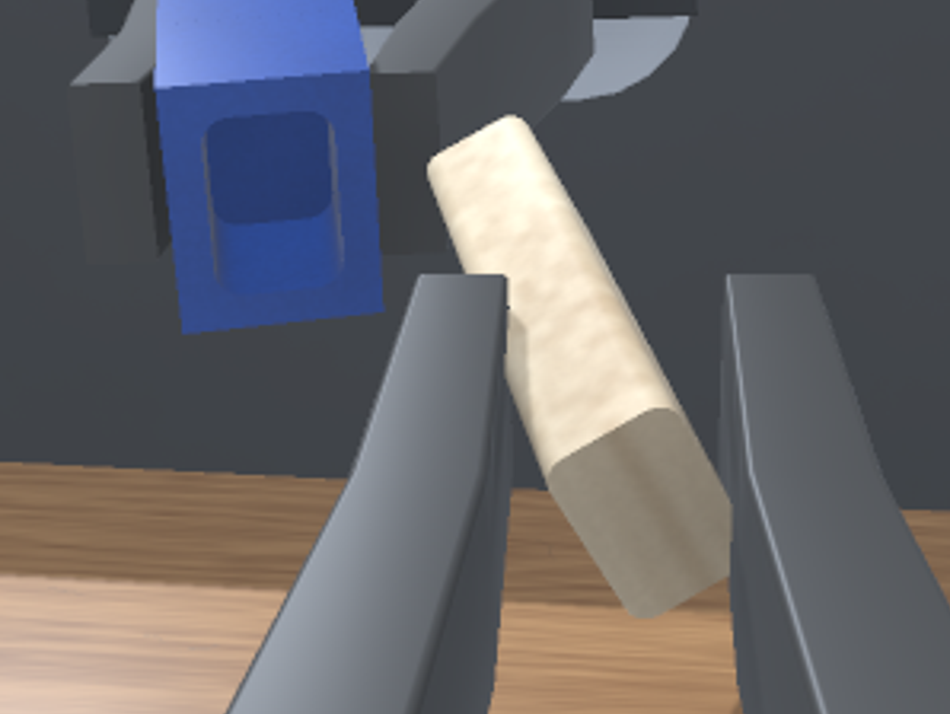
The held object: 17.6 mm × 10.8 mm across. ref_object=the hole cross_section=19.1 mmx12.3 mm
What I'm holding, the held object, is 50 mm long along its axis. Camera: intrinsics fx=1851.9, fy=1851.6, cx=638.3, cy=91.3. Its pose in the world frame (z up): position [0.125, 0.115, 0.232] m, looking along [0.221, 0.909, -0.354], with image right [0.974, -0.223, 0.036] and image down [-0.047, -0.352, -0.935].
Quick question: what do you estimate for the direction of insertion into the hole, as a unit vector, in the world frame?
[0.00, 1.00, 0.06]
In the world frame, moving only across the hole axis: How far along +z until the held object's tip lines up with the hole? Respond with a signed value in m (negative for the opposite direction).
0.001
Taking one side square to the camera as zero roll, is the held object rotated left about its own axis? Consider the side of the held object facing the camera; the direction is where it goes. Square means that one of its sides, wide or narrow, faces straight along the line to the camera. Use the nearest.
Yes
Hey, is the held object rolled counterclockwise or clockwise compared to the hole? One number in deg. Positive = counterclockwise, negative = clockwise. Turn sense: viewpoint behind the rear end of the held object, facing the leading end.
26
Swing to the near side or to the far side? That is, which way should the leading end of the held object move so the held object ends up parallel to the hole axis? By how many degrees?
1° to the far side
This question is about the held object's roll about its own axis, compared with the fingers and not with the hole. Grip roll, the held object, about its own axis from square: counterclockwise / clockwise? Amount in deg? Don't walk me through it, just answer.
26° counterclockwise
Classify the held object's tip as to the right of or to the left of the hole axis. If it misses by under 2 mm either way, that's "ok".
Right
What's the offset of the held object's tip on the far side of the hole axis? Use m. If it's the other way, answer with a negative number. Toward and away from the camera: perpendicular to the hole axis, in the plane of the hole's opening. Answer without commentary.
0.005
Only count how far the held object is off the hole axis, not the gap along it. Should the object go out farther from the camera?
No
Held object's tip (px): (509, 205)
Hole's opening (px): (274, 204)
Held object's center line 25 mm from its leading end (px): (571, 338)
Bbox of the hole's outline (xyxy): [198, 108, 345, 298]
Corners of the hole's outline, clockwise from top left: (198, 120), (333, 108), (345, 284), (217, 298)
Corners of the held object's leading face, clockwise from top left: (419, 164), (518, 108), (596, 243), (501, 297)
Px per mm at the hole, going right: 10.7
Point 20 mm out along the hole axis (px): (285, 312)
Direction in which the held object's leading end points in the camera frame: [-0.27, -0.41, 0.87]
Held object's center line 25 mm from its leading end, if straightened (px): (556, 339)
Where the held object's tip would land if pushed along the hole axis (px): (508, 200)
